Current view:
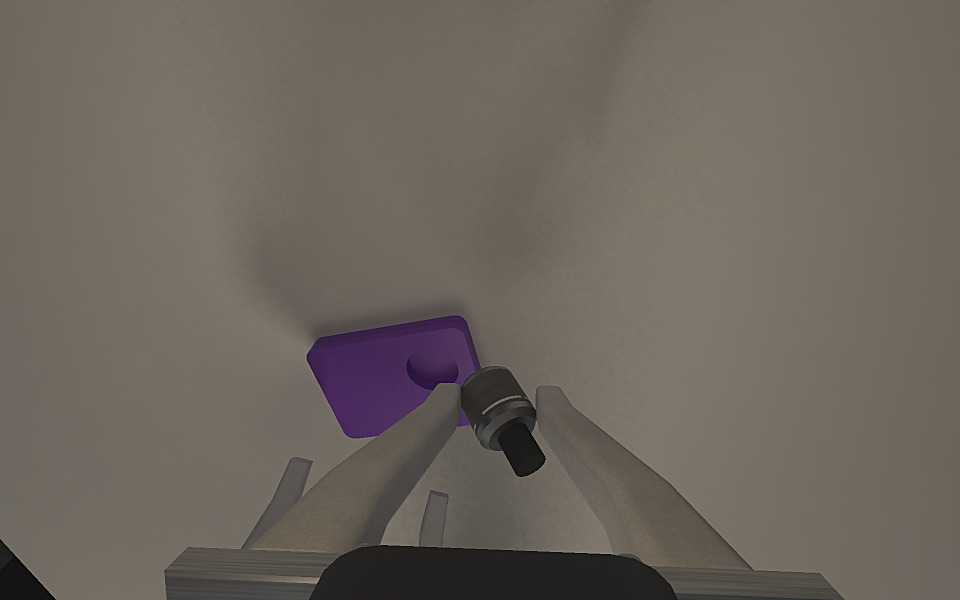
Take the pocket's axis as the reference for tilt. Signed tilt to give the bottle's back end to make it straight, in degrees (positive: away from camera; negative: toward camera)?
-6°
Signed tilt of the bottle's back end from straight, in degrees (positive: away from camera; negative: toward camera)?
+6°
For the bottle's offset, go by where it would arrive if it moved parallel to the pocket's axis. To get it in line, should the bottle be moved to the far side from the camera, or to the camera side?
To the far side from the camera, 25.0 mm.
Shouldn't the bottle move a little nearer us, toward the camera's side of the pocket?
No
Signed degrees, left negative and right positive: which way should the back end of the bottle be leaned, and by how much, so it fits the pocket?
-31°
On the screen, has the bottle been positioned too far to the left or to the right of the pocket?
It has been positioned too far to the right.
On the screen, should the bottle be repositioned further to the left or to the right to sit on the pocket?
It should be repositioned further to the left.
